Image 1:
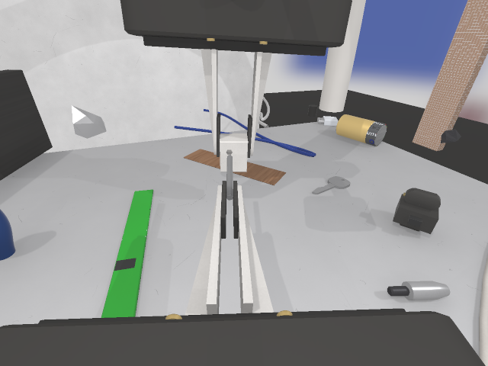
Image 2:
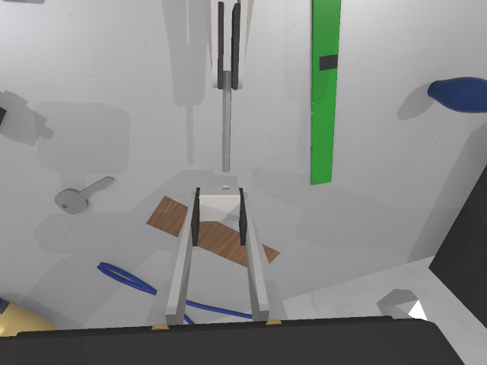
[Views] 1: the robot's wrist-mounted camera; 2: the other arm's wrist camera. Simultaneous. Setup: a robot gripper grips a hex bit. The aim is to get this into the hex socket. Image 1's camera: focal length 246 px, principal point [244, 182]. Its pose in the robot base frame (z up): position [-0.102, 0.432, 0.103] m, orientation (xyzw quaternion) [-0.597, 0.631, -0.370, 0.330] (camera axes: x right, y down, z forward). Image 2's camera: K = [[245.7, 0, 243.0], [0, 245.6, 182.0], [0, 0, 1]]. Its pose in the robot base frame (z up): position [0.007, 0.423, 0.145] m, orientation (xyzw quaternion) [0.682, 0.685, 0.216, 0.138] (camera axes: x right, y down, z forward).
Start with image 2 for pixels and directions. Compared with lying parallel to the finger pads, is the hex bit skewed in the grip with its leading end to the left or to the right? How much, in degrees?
0 degrees

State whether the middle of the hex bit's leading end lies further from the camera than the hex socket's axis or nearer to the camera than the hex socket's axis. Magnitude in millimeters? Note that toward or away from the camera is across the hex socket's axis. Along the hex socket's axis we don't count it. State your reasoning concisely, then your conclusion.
Image 2: leading end at [225, 171], hex socket at [225, 187]
Image 1: leading end at [229, 157], hex socket at [229, 152]
Let g be the gap along the axis, d the offset away from image 2's camera, and s the offset to the right in image 2
s ≈ -0.2 mm
In image 2 it looks 8.8 mm out along the axis: 0.9 g + 0.44 d = 8.8
In image 1 it looks 3.1 mm out along the axis: 0.46 g + 0.89 d - 0.04 s = 3.1
Solving: g = 10.8 mm, d = -2.1 mm
=> 2.1 mm nearer

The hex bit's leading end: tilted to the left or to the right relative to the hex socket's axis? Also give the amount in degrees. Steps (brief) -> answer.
Leading end at [225, 171]
30 mm back along its center line: [226, 113]
If it were straight, that would be at [226, 113]
The difference has a component of 0.1 px to the left
At about 2.07 px/mm, that's 0.1 / 2.07 = 0.0 mm
Its tail end leans asin(0.0 / 30) = 0° that way
=> 0 degrees

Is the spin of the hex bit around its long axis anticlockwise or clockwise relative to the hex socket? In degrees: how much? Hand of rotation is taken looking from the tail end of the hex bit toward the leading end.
Unclear from this view: somewhere between 8 degrees clockwise and 40 degrees anticlockwise. I'd look again from closer, or from another side.

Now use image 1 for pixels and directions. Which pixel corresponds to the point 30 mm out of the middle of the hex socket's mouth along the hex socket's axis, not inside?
[229, 173]

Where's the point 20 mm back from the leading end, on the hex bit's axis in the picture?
[229, 171]

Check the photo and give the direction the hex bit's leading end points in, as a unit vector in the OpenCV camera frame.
[-0.05, -0.57, 0.82]

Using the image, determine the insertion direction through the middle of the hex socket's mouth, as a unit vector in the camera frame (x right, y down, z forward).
[-0.05, -0.57, 0.82]

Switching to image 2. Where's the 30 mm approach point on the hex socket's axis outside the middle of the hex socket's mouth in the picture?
[226, 135]

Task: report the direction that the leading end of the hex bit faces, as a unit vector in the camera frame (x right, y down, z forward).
[-0.04, 0.91, 0.42]

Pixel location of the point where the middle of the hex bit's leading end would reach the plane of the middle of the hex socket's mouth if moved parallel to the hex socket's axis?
[225, 189]

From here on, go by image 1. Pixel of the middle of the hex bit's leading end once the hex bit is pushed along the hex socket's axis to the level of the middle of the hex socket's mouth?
[229, 150]
